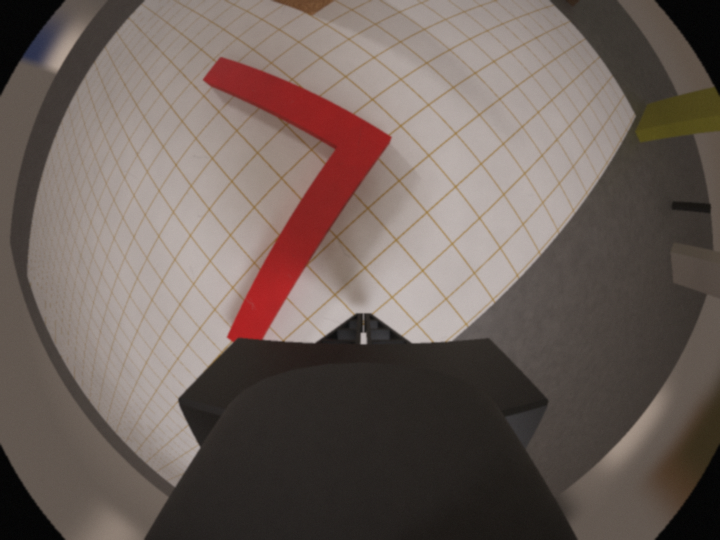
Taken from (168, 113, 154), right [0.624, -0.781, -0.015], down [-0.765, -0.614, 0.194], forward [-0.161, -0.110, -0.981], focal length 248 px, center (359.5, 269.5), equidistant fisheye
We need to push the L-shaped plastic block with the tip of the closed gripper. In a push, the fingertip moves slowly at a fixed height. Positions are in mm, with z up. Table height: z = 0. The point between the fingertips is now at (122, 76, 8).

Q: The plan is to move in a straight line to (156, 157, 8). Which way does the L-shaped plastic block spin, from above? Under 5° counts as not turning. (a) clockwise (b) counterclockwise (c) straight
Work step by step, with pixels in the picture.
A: The push goes from (363, 316) to (293, 193).
In the picture, it goes mostly up.
The center of mass is at (283, 175).
The push's line passes through the center of mass.
Pushing up, through the center of mass, slides it with almost no turn.
Answer: c
